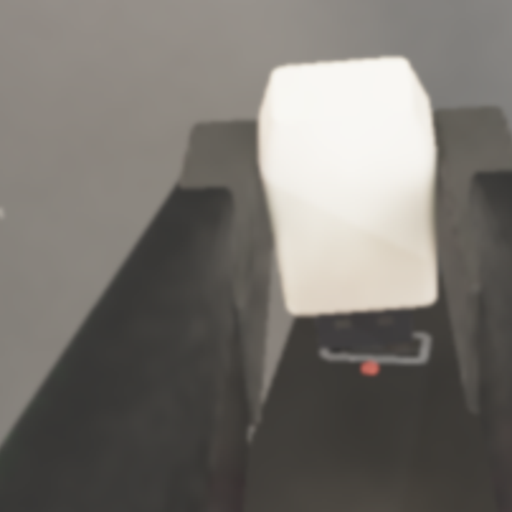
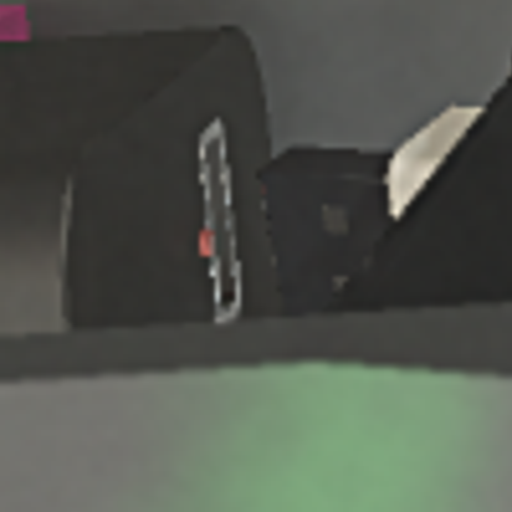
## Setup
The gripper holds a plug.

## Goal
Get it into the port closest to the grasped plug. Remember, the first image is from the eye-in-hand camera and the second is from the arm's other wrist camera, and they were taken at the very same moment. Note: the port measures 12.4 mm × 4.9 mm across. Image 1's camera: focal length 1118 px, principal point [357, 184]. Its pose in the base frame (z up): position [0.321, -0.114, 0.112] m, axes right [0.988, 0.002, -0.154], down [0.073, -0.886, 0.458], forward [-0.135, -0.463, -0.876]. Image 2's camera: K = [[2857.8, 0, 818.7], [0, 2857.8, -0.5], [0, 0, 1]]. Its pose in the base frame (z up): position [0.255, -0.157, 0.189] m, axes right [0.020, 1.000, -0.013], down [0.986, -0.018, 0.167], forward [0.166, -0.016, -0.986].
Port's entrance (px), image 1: [375, 345]
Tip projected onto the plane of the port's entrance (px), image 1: [367, 370]
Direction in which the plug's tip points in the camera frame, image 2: [-0.93, -0.04, 0.38]
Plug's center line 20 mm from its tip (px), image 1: [356, 236]
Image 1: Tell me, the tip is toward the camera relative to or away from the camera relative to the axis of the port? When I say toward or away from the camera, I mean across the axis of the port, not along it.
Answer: Toward
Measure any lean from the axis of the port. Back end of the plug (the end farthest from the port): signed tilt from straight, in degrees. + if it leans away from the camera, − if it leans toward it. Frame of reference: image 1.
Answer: -21°
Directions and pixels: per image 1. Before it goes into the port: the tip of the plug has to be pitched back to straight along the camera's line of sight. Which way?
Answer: Toward the lens
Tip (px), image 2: [287, 234]
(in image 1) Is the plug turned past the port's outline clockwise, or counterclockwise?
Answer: counterclockwise
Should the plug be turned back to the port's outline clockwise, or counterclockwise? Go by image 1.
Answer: clockwise
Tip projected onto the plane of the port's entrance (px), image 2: [202, 240]
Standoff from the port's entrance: 6.0 mm
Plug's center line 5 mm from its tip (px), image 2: [348, 239]
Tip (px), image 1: [365, 332]
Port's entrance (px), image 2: [220, 224]
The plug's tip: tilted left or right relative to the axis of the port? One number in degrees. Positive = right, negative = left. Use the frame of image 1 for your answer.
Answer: 1
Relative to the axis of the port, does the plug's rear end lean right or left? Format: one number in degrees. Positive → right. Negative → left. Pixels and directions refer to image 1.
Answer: -1
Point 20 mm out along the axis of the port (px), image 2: [495, 206]
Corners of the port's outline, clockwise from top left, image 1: [333, 333], [423, 337], [419, 359], [327, 354]
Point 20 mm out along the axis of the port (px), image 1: [369, 217]
